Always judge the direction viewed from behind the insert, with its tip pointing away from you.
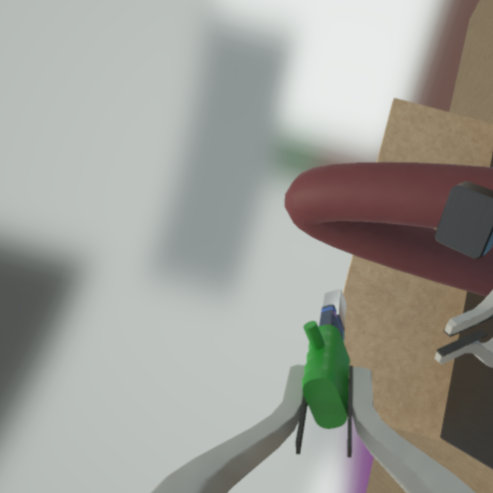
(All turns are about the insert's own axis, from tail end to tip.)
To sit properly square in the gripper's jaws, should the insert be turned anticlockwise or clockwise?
Clockwise
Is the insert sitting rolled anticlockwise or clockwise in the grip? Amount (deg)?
Anticlockwise, 19°
